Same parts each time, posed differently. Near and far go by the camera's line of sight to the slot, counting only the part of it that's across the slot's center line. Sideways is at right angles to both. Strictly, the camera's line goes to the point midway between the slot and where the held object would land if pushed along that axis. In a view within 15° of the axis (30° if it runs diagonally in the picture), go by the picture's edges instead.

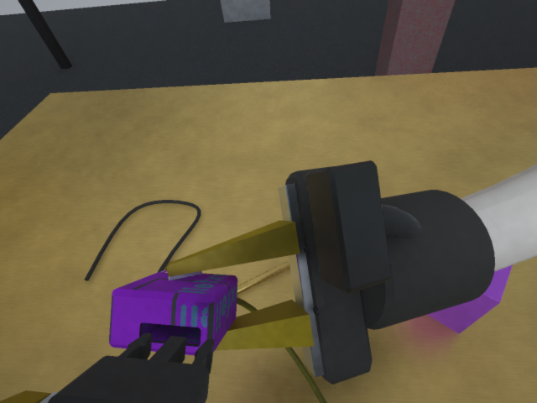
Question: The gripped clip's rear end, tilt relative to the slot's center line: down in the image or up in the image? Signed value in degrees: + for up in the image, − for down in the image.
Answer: 0

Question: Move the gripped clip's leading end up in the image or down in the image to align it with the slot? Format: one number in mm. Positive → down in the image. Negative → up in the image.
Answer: +6.1

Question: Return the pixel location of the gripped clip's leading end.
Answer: (178, 346)

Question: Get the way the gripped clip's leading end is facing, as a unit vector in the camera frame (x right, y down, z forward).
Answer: [0.04, 0.05, 1.00]

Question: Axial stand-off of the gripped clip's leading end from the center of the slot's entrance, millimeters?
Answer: 23.8 mm

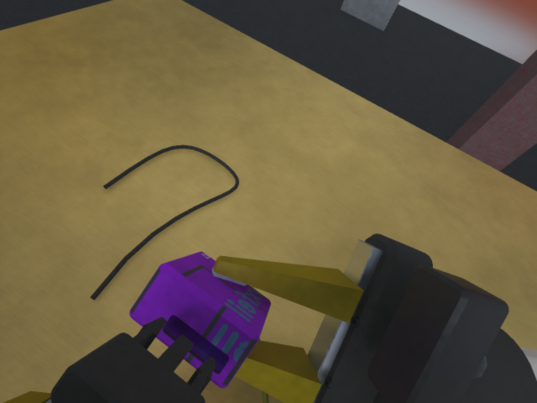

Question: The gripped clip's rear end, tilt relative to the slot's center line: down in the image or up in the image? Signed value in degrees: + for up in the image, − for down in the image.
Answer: 0

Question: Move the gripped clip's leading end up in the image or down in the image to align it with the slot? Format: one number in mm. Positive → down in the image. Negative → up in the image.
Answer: +3.6

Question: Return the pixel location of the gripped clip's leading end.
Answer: (182, 346)

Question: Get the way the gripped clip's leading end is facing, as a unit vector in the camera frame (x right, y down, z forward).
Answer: [0.10, 0.05, 0.99]

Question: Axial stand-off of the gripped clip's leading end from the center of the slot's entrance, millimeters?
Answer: 11.1 mm

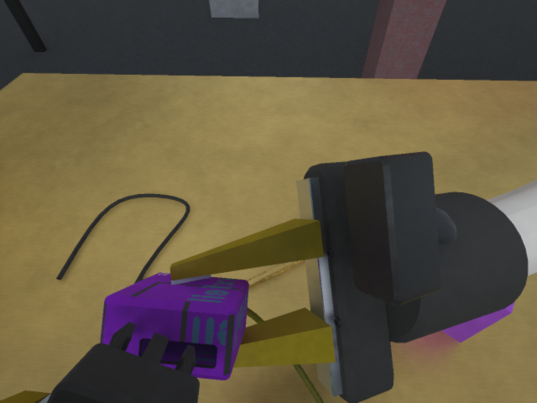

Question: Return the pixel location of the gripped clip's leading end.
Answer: (157, 344)

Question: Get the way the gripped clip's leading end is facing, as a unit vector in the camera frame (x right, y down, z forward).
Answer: [-0.16, 0.03, 0.99]

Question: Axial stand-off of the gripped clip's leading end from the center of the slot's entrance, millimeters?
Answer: 2.7 mm

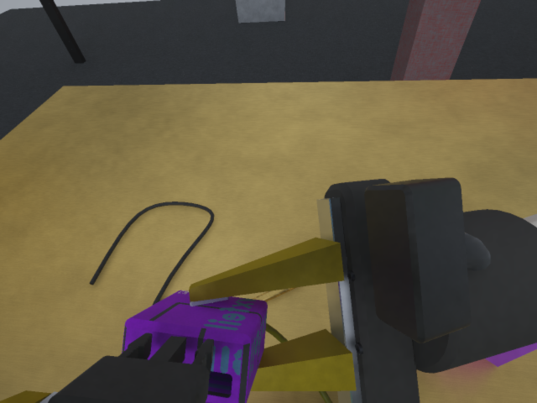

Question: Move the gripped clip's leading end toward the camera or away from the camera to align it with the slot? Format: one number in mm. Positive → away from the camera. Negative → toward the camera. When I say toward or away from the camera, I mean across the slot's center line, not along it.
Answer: +7.0

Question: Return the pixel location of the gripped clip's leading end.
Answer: (178, 346)

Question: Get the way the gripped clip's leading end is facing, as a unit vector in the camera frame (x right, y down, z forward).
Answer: [0.04, 0.05, 1.00]

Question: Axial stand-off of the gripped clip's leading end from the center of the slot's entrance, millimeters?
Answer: 3.7 mm

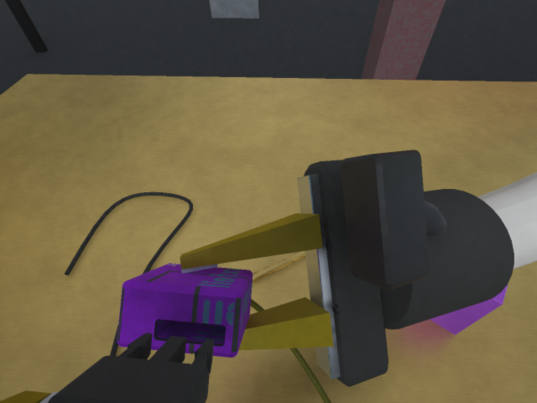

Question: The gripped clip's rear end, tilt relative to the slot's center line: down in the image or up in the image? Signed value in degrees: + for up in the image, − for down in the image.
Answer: 0

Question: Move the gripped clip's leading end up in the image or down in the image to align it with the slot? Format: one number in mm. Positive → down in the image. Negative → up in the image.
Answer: 0.0

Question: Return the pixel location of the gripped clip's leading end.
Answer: (178, 346)

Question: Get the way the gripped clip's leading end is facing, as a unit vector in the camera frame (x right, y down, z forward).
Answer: [0.04, 0.05, 1.00]

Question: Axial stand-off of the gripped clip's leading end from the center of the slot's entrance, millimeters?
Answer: 12.0 mm

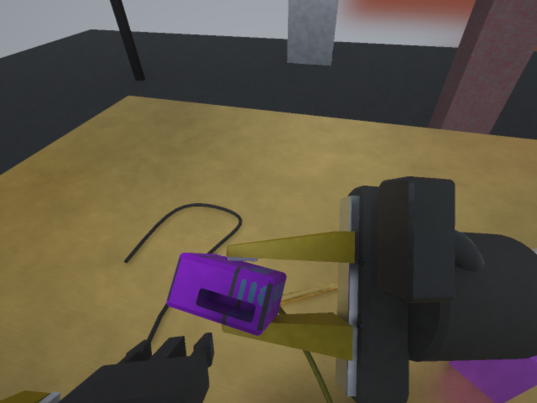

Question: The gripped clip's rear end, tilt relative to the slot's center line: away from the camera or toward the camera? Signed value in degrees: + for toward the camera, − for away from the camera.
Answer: +4

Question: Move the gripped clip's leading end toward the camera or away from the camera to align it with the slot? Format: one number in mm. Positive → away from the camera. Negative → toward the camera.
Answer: -9.1

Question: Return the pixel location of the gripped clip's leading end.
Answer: (178, 346)

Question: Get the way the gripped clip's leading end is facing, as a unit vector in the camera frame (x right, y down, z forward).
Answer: [0.04, 0.05, 1.00]

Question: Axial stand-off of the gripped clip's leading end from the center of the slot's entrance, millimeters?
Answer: 30.9 mm

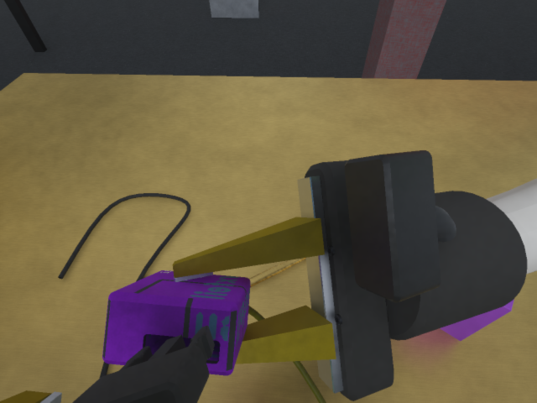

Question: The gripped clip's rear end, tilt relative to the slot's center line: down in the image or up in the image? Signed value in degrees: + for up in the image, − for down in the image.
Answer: 0

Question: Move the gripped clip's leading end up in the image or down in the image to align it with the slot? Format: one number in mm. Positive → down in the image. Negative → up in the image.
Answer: +2.1

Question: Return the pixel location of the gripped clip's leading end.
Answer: (178, 346)

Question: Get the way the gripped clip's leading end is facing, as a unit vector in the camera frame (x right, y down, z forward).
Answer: [0.04, 0.05, 1.00]

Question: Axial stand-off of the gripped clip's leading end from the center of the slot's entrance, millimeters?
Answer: 3.4 mm

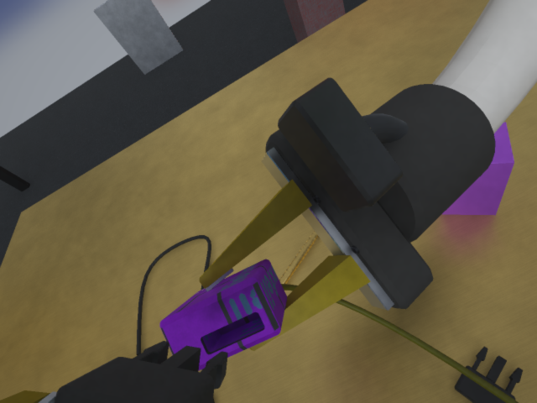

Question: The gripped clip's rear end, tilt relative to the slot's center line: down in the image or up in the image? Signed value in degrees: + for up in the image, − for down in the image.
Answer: +8

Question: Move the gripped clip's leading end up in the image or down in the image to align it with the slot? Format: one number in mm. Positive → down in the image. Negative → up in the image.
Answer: +1.4

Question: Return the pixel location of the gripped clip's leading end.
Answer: (193, 357)

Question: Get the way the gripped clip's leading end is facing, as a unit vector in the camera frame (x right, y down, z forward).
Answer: [0.20, 0.15, 0.97]

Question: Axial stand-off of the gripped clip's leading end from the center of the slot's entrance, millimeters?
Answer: 22.7 mm
